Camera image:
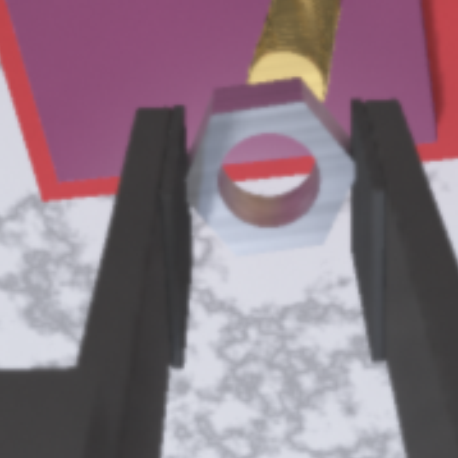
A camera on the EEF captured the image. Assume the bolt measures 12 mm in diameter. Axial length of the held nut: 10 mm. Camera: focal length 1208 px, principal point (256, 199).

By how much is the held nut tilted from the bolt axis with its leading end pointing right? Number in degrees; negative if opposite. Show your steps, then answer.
Leading end at (268, 151)
10 mm back along its center line: (269, 180)
If it were straight, that would be at (259, 187)
The difference has a component of 8.3 px right
At about 8.1 px/mm, that's 8.3 / 8.1 = 1.0 mm
Its tail end leans asin(1.0 / 10) = 6° that way, so its leading end points left
Answer: -6

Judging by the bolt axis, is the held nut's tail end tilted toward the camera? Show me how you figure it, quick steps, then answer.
If it were straight, the held nut would be seen about 28° from end-on
It's seen about 21° from end-on
Its tail end leans 28 - 21 = 7° toward the camera, so its leading end points away from the camera
Answer: yes
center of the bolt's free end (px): (285, 87)
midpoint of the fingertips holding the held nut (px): (269, 178)
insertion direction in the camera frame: [0.12, -0.49, 0.86]
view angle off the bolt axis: 25°
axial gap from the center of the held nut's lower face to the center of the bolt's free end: 20.9 mm
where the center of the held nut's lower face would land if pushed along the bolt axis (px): (284, 86)
